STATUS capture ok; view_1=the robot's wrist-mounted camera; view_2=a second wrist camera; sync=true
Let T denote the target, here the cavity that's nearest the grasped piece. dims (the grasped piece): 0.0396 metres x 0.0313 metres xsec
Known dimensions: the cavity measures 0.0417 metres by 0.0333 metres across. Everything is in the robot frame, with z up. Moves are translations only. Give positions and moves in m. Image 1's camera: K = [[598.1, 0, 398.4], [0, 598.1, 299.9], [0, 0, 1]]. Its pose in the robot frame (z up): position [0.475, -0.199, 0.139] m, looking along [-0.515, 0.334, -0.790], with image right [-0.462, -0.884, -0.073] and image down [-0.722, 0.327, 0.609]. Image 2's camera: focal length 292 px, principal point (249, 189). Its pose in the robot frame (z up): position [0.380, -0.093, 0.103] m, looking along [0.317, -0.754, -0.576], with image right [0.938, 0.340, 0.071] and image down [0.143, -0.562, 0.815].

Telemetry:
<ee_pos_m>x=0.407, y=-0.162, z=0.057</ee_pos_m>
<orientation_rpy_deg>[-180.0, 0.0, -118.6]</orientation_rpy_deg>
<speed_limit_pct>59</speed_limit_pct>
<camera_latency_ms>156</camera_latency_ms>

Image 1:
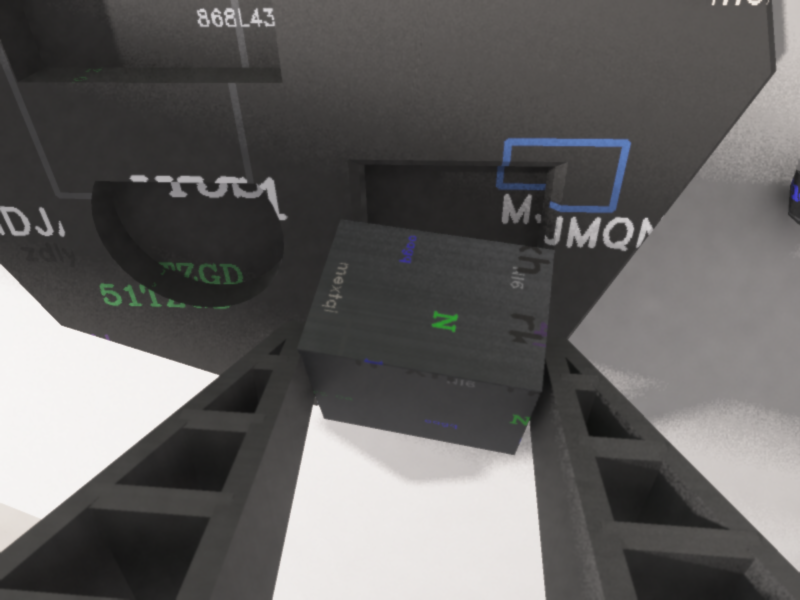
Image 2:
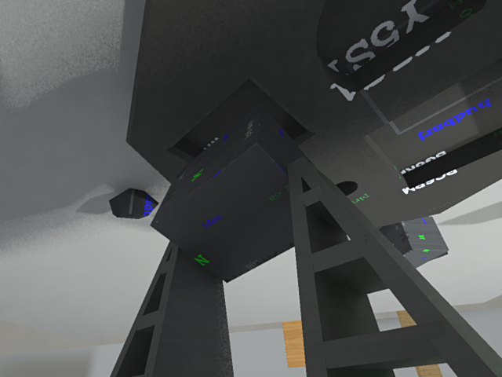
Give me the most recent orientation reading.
[-180.0, 0.0, -118.6]
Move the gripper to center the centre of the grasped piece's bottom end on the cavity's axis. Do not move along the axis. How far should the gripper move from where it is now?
x=-0.001, y=-0.002, z=0.000
